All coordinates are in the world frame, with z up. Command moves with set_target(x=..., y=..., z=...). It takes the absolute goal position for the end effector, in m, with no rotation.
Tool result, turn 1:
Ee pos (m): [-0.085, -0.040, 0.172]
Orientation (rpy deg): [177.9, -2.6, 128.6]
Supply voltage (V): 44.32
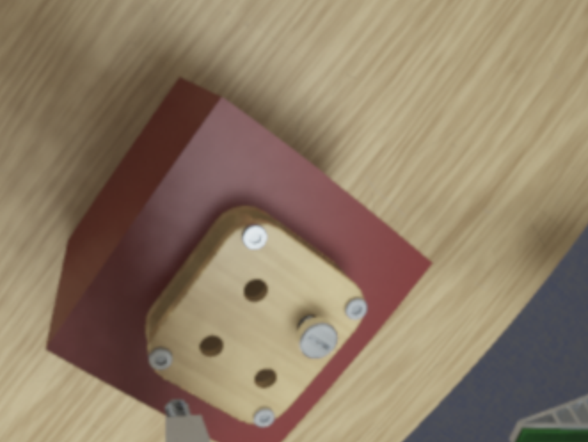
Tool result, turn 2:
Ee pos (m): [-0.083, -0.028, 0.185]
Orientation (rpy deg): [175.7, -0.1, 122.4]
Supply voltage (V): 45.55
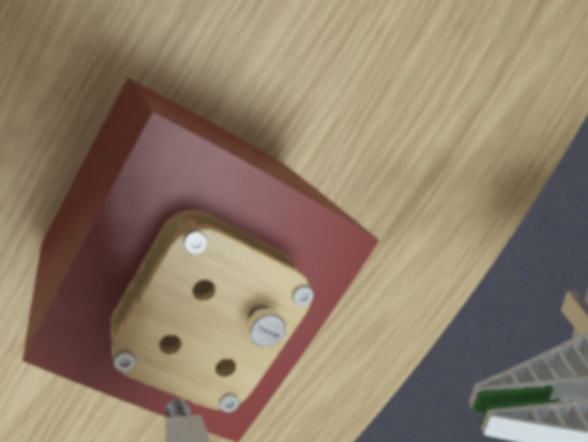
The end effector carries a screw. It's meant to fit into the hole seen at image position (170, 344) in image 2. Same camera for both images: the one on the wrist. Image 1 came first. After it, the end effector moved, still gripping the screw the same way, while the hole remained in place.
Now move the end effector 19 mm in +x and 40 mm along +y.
set_target(x=-0.064, y=0.012, z=0.185)
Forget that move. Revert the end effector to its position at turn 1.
set_target(x=-0.085, y=-0.040, z=0.172)
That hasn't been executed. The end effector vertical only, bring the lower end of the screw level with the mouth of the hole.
set_target(x=-0.083, y=-0.028, z=0.147)
